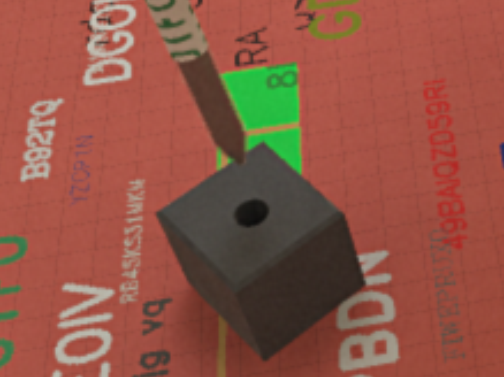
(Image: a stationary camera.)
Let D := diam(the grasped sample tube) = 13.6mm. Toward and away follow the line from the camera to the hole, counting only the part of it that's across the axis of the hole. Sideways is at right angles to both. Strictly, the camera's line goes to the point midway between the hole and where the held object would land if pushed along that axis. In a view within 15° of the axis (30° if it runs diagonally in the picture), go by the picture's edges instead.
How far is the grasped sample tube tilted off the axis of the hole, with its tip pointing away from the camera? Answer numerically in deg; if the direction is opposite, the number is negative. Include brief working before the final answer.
Tip at (241, 163)
50 mm back along its center line: (195, 62)
If it were straight, that would be at (208, 76)
The difference has a component of 19.0 px away from the camera
At about 1.88 px/mm, that's 19.0 / 1.88 = 10.1 mm
Its top leans asin(10.1 / 50) = 12° that way, so its tip points towards the camera
=> -12
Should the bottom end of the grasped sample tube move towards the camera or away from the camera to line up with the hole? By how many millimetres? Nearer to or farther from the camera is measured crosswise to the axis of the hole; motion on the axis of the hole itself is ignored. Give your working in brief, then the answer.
Tip at (241, 163), hole at (251, 213)
Gap along the axis ≈ 25.0 mm
Pushed straight in, it lands at (256, 202)
Its miss has a component of 7.5 px away from the camera
Scale that way ≈ 1.87 px/mm
Offset = 7.5 / 1.87 = 4.0 mm
=> towards, 4.0 mm
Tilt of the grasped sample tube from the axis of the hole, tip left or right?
right
